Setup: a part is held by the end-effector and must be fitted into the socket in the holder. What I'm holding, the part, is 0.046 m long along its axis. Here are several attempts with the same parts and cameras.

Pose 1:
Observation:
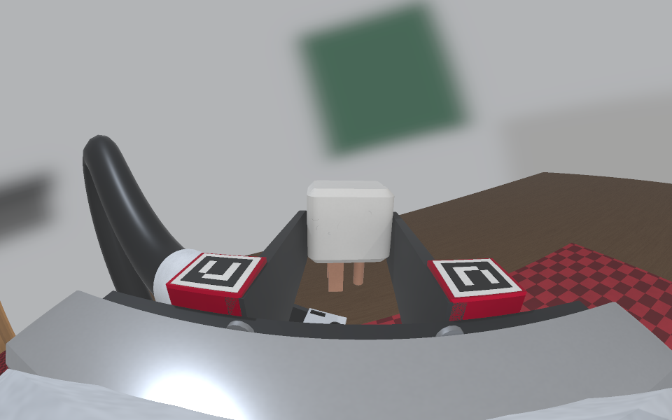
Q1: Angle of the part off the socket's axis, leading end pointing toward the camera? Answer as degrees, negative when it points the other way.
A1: 1
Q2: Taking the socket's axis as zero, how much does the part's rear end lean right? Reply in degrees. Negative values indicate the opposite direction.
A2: -10
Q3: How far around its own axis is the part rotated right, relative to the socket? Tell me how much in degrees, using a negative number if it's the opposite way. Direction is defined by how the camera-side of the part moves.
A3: 14
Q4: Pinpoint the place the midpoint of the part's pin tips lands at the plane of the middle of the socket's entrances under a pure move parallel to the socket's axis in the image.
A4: (335, 325)
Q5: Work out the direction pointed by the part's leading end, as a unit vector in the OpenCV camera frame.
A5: [-0.02, 0.97, 0.26]
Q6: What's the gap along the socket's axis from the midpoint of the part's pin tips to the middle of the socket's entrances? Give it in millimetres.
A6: 26.5 mm

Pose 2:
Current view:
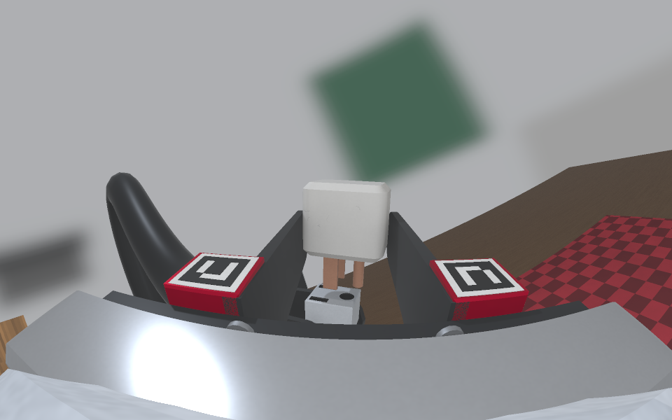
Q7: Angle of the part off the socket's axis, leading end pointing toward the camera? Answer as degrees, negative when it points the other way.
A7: 0
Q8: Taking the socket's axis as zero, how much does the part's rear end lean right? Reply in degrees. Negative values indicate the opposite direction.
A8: 0
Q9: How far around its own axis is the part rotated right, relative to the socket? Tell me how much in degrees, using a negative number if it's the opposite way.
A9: -1
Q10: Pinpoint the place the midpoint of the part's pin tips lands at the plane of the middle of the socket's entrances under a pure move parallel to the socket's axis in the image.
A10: (344, 291)
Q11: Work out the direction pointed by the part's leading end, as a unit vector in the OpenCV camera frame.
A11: [-0.03, 0.98, 0.17]
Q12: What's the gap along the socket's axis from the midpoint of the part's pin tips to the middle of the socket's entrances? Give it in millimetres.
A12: 3.8 mm

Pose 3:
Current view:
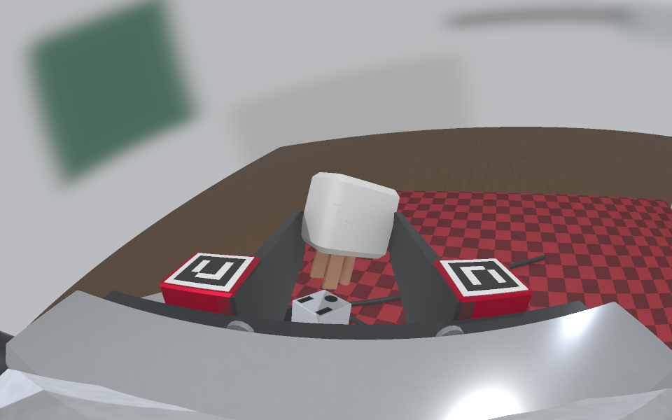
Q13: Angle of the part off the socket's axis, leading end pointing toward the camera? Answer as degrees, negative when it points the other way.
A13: 7
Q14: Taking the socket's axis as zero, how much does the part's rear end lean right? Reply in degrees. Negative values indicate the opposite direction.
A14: 7
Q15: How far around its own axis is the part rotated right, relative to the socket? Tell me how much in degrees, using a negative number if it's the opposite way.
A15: -19
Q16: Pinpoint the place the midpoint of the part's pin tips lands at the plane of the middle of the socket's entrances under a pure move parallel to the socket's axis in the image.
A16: (329, 306)
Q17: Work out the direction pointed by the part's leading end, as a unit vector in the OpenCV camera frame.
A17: [-0.23, 0.97, 0.05]
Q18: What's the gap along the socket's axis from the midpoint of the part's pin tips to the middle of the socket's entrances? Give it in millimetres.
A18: 12.0 mm

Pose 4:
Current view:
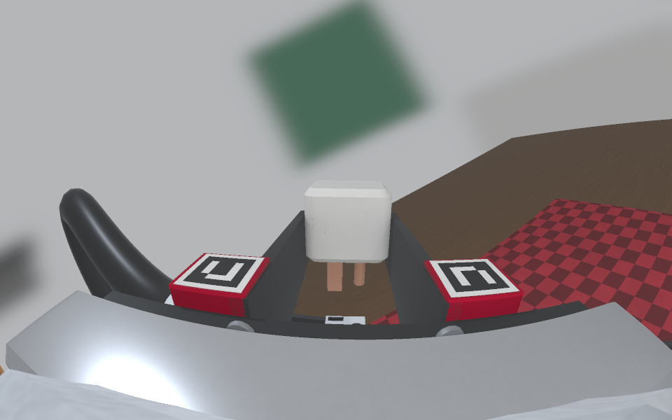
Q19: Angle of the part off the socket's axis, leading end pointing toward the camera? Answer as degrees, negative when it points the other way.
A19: 0
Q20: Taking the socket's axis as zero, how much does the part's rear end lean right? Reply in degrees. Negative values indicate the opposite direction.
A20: 0
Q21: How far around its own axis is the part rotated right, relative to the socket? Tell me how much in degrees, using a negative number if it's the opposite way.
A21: 0
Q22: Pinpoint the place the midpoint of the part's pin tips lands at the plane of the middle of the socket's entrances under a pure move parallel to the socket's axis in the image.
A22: (345, 326)
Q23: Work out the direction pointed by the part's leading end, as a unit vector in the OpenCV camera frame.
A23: [0.00, 0.97, 0.26]
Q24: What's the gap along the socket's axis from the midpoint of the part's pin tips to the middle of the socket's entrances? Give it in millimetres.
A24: 26.1 mm

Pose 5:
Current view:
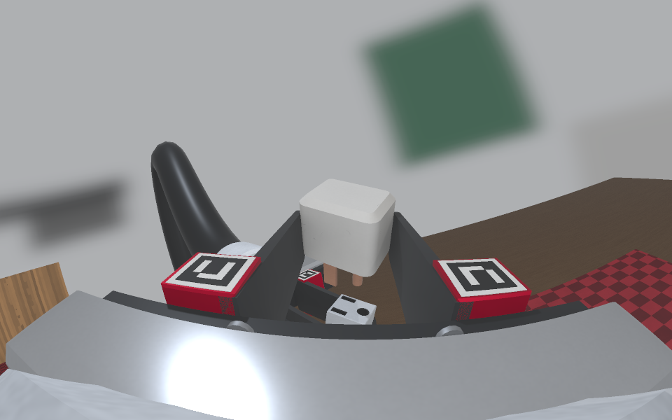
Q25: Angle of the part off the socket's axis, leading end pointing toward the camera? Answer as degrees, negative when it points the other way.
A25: -13
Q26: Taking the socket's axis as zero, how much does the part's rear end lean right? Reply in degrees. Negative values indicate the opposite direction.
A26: -5
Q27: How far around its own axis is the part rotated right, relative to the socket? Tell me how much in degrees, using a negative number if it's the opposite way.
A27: -3
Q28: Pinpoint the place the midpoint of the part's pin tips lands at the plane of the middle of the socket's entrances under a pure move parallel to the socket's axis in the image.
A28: (341, 308)
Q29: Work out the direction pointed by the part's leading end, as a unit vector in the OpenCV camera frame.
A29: [0.01, 0.87, 0.50]
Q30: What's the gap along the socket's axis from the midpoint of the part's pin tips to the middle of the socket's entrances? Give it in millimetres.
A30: 18.5 mm

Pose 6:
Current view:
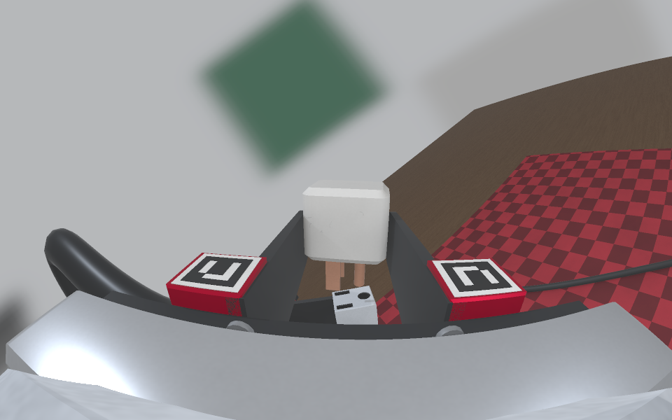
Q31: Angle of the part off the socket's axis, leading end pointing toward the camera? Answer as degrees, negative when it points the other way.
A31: 0
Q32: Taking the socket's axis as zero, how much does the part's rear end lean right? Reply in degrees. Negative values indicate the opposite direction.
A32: 9
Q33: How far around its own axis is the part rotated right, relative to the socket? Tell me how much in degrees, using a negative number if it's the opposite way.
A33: -14
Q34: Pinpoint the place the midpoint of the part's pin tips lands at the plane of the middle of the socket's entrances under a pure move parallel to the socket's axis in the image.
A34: (350, 310)
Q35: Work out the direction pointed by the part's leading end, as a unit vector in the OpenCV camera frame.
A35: [0.00, 0.97, 0.26]
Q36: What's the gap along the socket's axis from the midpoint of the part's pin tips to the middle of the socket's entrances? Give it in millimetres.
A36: 15.8 mm

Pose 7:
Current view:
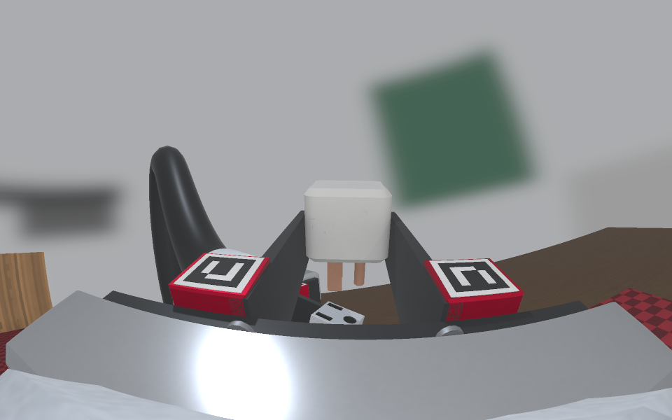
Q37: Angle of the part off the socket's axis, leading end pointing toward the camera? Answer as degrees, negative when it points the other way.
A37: -7
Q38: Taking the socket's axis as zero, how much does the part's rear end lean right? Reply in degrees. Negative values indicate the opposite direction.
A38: -11
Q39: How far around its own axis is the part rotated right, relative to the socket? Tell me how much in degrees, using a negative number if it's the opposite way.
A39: 23
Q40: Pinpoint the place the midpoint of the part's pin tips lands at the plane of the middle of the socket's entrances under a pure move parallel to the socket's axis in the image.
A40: (338, 315)
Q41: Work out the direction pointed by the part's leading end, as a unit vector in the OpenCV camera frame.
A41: [0.00, 0.97, 0.26]
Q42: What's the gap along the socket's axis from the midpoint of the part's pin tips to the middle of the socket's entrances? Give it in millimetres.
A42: 17.6 mm

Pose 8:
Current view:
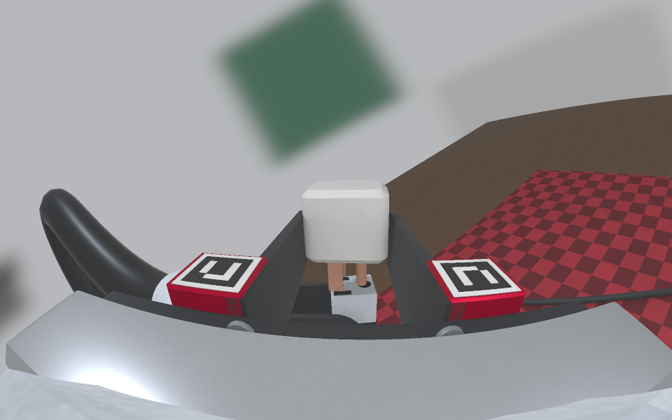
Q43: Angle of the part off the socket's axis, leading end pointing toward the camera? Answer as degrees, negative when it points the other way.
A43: 1
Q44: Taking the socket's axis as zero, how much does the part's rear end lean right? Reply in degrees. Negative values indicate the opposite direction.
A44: 0
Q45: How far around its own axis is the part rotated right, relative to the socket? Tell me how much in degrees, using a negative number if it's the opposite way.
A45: -10
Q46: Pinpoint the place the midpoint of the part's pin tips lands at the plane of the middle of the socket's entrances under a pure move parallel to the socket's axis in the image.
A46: (348, 289)
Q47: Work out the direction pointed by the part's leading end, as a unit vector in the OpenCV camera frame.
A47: [0.04, 0.96, 0.27]
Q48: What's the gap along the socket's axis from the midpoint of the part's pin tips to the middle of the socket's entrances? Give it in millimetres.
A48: 3.3 mm
